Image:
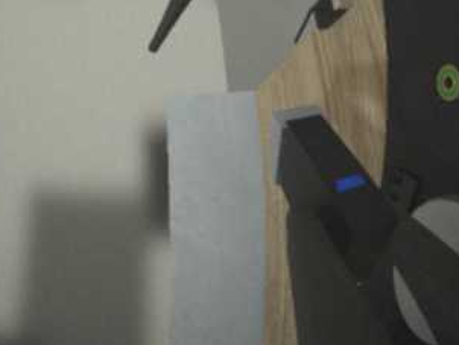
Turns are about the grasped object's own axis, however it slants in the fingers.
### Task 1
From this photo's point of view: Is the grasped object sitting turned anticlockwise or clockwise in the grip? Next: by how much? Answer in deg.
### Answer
7.7 degrees anticlockwise

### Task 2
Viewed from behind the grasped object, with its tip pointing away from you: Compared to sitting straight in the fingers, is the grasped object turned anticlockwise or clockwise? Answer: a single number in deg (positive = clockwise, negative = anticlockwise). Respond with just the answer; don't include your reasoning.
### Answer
-7.7

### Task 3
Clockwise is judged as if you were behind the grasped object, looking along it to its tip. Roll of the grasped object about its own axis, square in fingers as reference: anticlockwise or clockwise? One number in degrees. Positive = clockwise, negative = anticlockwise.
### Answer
-7.7

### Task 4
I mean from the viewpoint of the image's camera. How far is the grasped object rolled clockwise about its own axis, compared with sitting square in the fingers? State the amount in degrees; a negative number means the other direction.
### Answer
-7.7
